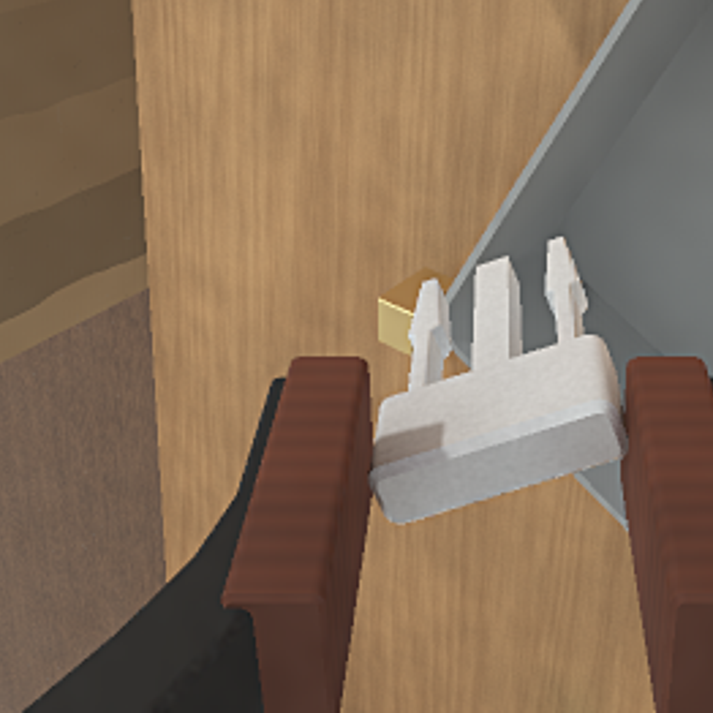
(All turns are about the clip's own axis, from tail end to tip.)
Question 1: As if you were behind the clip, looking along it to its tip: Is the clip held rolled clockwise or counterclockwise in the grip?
Counterclockwise

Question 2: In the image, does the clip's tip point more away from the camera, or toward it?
Away

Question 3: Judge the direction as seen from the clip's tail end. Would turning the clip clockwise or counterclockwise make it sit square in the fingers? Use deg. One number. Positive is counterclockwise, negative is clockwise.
-20

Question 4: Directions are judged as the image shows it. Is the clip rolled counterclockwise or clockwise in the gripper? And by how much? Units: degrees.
Counterclockwise, 20°
